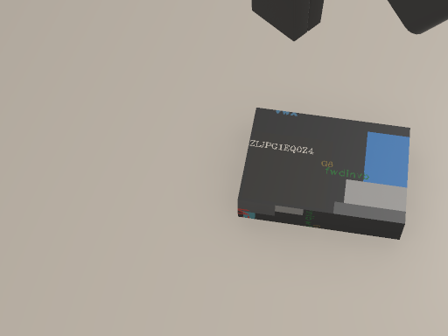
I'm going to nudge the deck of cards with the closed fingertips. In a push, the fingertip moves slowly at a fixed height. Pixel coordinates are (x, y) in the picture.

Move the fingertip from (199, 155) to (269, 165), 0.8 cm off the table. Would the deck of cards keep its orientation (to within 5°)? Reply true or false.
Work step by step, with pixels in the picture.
In the picture, it goes mostly right.
The center of mass is at (325, 171).
The push's line passes through the center of mass.
Pushing right, through the center of mass, slides it with almost no turn.
Answer: true
